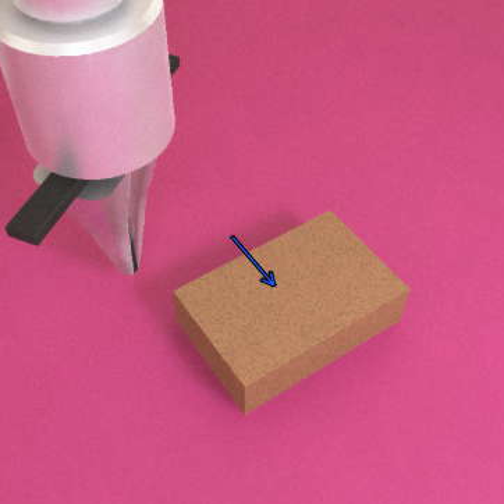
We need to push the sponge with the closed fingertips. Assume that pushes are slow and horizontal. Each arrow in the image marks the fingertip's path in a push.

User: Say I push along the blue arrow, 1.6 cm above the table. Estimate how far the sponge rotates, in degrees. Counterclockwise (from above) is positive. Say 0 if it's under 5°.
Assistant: 0
